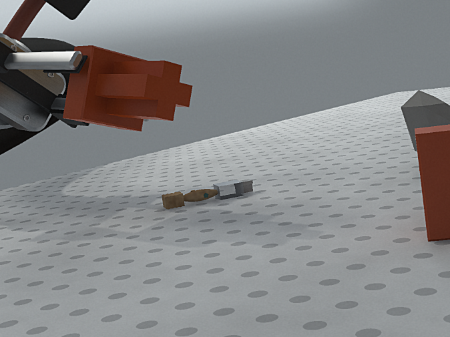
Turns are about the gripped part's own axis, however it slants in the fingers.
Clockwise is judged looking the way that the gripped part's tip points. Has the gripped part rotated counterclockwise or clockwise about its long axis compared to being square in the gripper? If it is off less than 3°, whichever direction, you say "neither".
Clockwise
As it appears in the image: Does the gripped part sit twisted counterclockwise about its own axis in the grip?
Yes
